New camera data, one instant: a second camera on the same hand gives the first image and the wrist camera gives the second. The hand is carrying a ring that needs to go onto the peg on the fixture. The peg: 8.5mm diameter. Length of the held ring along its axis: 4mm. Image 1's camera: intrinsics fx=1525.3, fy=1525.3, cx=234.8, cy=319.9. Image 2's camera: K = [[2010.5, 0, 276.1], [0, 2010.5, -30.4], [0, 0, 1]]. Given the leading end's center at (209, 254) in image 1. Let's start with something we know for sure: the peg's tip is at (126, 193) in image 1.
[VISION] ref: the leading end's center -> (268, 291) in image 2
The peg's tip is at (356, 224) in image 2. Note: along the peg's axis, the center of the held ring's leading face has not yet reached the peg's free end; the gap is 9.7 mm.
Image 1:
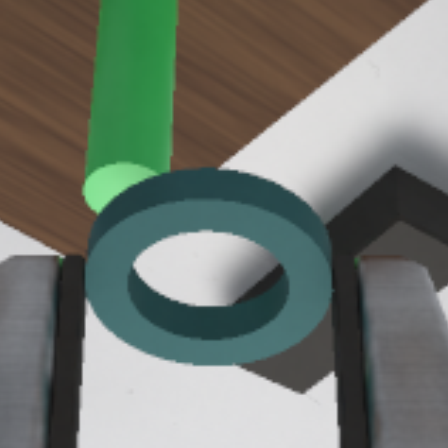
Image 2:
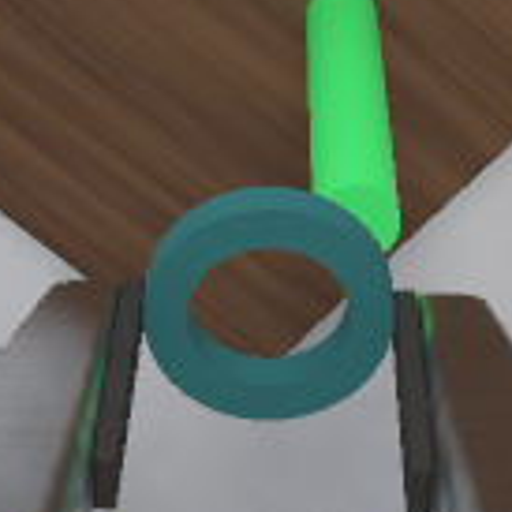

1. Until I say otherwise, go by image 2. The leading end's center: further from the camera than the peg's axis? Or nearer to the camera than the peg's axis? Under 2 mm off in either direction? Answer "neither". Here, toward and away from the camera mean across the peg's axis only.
neither
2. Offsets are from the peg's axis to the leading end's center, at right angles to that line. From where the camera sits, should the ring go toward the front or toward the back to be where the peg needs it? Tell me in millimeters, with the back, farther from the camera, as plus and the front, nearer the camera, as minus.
-1 mm
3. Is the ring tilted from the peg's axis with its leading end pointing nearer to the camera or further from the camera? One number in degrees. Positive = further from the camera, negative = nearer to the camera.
-2
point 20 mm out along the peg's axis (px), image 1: (115, 352)
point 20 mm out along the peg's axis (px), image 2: (364, 336)
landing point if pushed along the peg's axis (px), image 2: (269, 239)
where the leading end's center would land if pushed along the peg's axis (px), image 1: (211, 180)
